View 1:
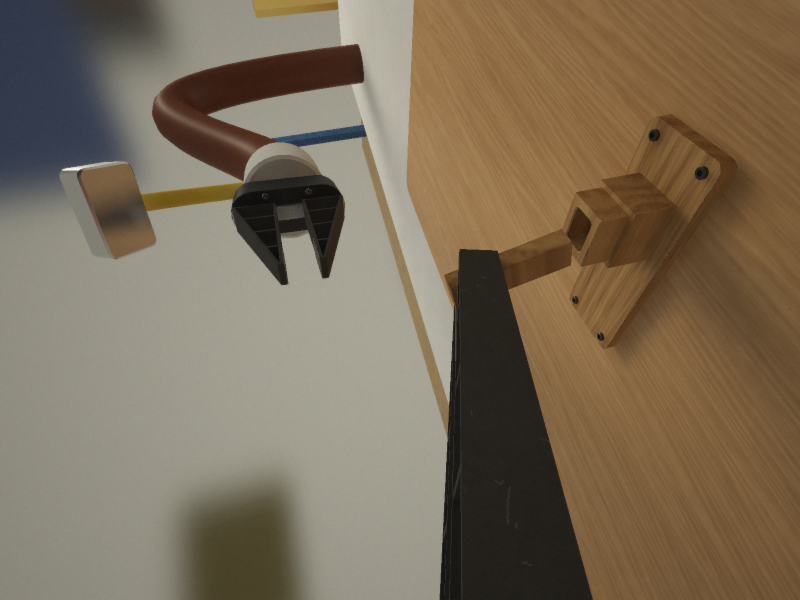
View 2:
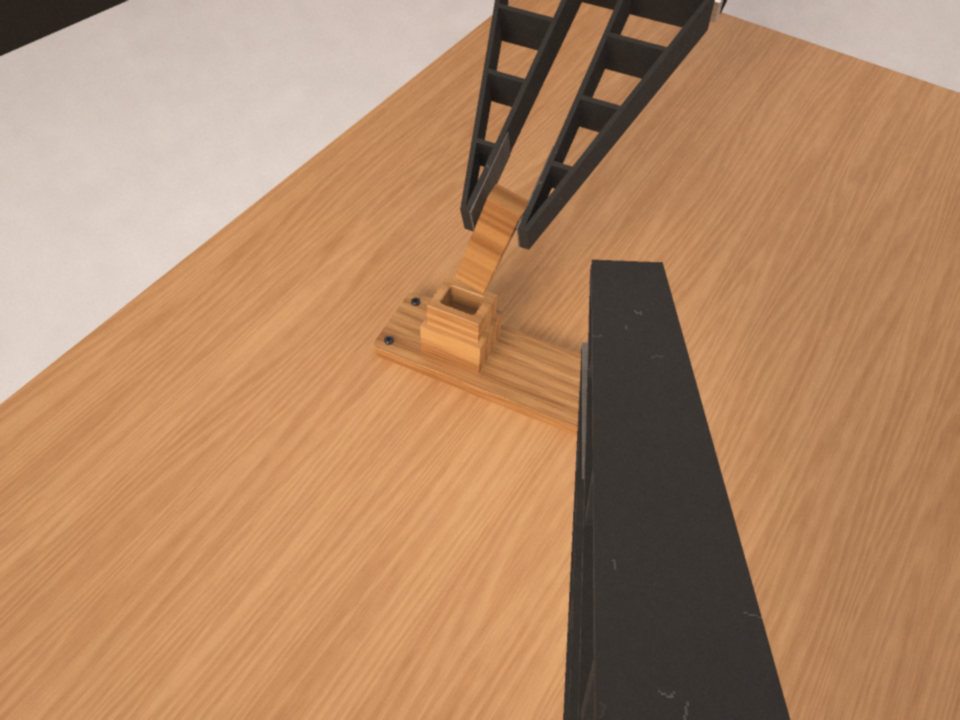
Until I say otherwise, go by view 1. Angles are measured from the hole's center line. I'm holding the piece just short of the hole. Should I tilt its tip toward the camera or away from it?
Away from the camera.
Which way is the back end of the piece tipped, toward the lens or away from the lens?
Away from the lens
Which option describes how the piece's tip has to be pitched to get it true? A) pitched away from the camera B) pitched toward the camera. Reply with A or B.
A
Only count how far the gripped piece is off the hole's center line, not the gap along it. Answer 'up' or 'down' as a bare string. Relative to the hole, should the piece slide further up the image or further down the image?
up
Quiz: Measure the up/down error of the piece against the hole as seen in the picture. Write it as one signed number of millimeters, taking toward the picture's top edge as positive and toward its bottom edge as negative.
-5.4 mm
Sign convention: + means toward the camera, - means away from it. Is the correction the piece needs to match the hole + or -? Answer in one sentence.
The correction is -.
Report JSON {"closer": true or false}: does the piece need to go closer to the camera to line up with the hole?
{"closer": false}
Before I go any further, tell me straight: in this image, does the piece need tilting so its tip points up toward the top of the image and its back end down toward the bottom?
No
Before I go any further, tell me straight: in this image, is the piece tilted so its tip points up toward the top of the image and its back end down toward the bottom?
Yes
